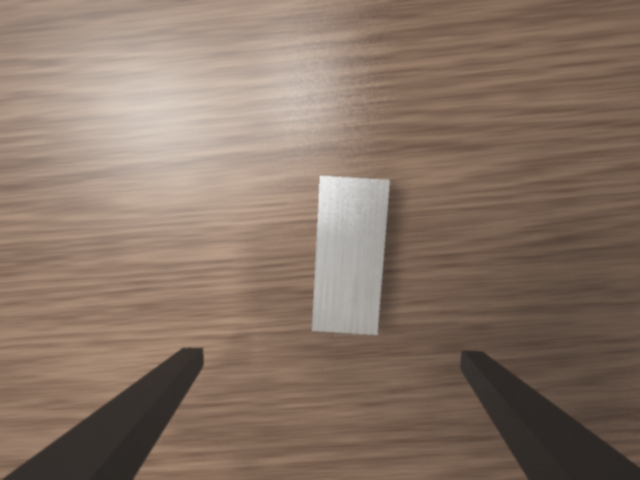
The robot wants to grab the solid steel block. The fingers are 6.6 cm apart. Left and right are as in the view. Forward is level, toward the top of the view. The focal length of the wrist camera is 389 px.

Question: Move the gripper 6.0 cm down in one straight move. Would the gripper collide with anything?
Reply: Yes

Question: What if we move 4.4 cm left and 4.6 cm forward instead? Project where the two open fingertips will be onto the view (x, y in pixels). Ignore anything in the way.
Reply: (16, 177) and (285, 176)

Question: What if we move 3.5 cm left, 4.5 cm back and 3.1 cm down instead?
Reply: (140, 433) and (324, 437)
